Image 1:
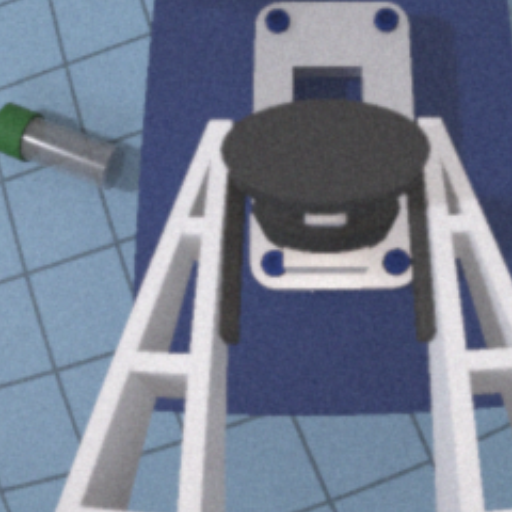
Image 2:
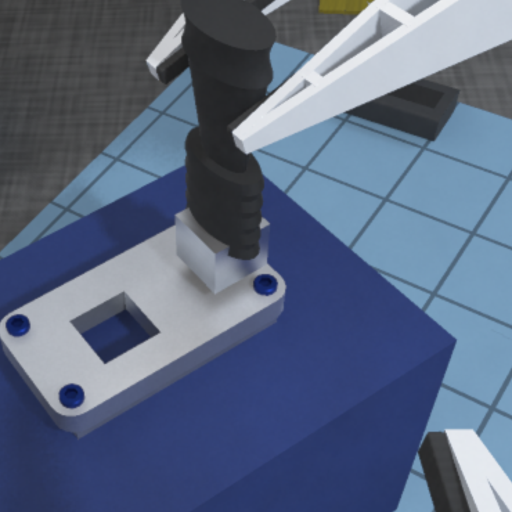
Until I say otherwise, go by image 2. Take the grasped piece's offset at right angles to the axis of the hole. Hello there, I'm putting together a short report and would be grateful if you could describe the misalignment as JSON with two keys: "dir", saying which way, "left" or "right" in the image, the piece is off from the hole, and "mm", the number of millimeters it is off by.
{"dir": "right", "mm": 28.5}
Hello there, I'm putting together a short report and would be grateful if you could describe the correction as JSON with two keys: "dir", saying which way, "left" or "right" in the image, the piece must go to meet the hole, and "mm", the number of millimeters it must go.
{"dir": "left", "mm": 28.5}
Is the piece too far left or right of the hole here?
right
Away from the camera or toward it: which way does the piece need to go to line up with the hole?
toward
